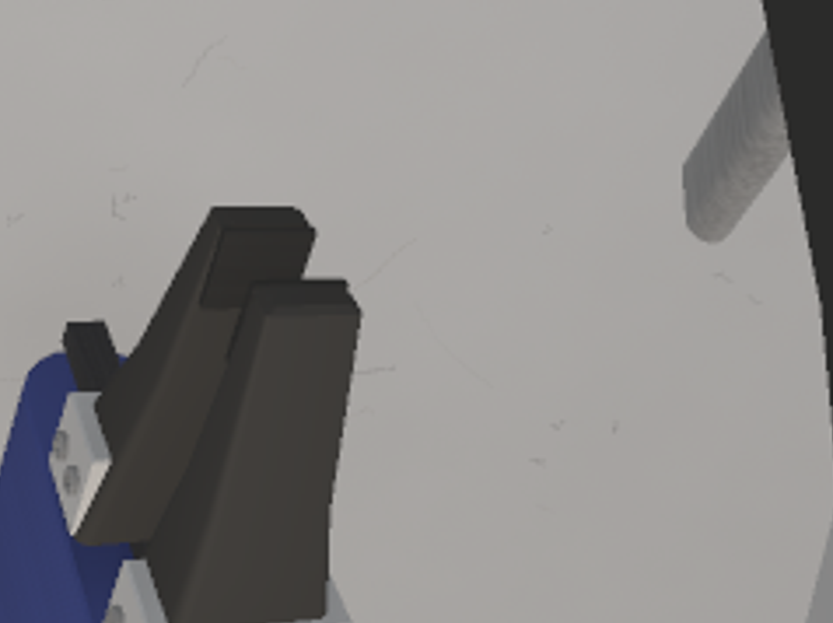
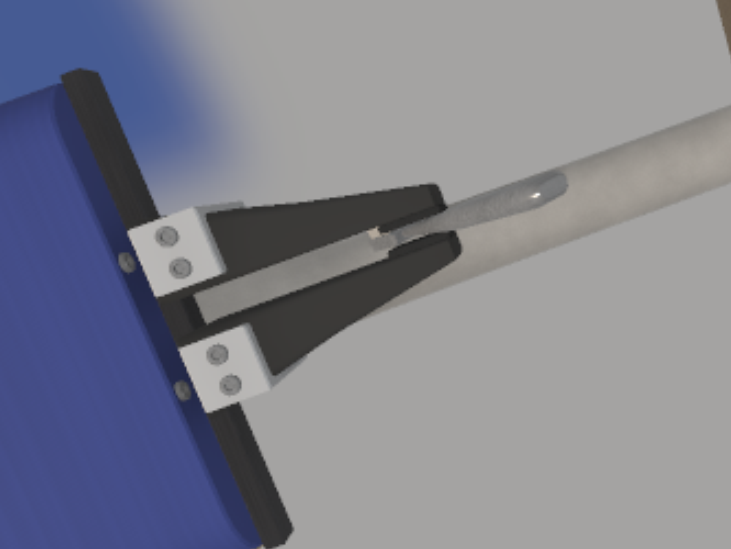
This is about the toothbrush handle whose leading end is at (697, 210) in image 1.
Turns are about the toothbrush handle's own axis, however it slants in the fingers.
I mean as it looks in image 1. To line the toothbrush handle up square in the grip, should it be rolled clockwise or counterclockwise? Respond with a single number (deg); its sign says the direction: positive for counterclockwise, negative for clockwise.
7
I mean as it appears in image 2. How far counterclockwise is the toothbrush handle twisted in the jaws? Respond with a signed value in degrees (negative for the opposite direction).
7
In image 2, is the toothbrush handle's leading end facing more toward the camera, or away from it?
Toward
